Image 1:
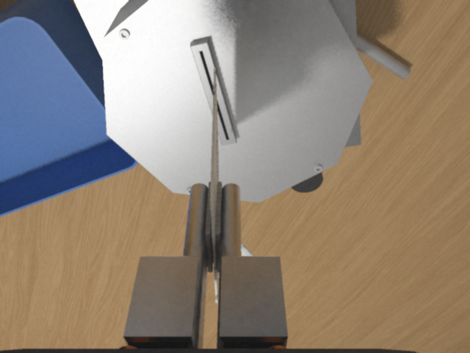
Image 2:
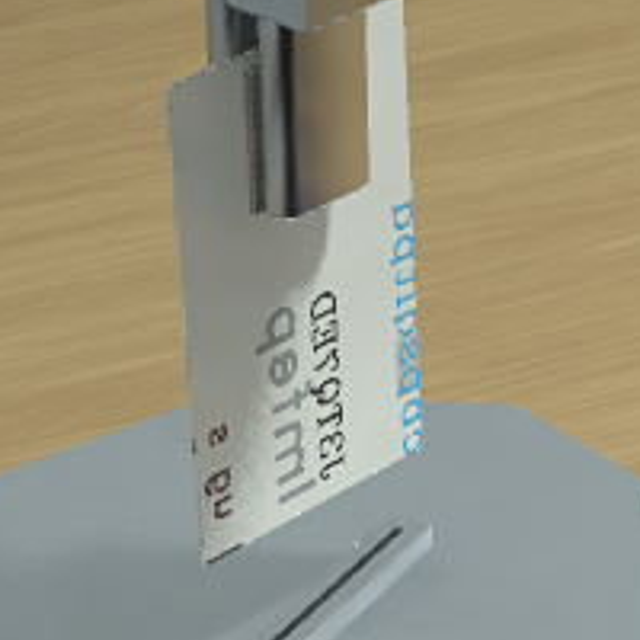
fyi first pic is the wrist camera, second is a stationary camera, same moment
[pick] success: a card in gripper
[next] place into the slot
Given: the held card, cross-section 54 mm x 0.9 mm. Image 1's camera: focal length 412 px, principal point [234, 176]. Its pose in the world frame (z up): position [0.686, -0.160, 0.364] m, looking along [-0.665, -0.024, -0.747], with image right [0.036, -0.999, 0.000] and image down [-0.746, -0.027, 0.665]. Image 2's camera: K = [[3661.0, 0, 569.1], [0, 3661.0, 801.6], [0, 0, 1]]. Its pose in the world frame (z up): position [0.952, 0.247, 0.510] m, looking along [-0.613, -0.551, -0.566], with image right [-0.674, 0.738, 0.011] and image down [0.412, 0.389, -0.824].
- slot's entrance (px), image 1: [215, 99]
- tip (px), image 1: [216, 118]
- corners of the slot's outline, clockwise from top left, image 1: [199, 52], [202, 51], [229, 138], [226, 139]
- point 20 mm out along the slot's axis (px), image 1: [214, 120]
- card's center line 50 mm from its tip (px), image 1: [215, 186]
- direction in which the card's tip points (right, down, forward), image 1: [-0.03, -0.66, 0.75]
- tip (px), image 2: [314, 505]
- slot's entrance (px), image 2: [323, 597]
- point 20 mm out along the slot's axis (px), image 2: [320, 498]
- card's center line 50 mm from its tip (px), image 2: [298, 240]
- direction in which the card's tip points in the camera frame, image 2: [0.01, 0.83, 0.56]
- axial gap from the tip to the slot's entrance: 18.2 mm
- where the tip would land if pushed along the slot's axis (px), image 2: [317, 595]
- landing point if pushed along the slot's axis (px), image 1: [217, 98]
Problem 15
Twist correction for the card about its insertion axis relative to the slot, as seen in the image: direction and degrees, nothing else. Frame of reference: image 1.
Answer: counterclockwise 13°
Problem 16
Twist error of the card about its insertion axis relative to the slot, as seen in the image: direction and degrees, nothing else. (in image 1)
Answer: clockwise 13°
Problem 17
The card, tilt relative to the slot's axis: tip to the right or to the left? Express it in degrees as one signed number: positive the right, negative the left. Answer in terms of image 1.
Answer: -1
